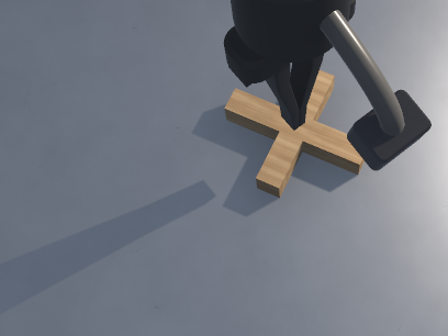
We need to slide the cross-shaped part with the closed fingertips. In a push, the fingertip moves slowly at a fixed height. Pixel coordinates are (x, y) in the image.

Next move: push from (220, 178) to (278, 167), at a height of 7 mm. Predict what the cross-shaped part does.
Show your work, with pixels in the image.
In the image, it goes mostly right.
The center of mass is at (296, 131).
The push's line passes below the center of mass.
Pushing right, below the center of mass, turns it counterclockwise.
Answer: It slides, and turns counterclockwise by about 15° (seen from above).
